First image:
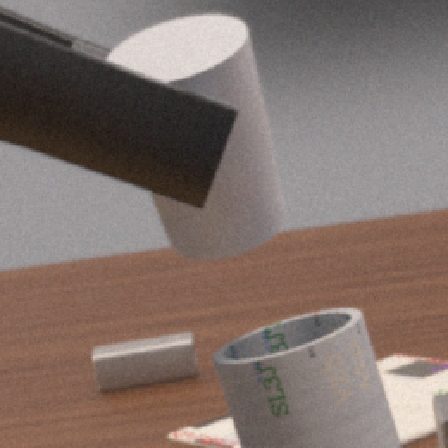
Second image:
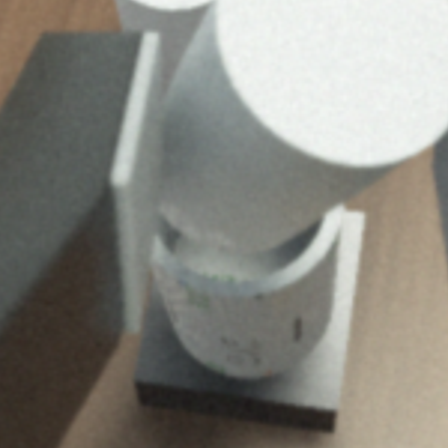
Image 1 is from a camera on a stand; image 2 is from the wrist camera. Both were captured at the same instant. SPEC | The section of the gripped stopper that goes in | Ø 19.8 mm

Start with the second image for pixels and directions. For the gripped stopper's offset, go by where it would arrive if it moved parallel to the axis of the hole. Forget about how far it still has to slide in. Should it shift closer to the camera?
No
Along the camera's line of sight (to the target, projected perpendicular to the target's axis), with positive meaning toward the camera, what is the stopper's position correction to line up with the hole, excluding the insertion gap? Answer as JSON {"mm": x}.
{"mm": -3.7}
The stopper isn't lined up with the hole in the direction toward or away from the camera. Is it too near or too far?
Too near
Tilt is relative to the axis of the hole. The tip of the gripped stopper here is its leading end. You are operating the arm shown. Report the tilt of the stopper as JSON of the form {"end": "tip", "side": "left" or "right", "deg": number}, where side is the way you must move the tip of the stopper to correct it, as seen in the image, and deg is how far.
{"end": "tip", "side": "right", "deg": 20}
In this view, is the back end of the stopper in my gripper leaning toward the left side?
No
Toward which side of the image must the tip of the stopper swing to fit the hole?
Right
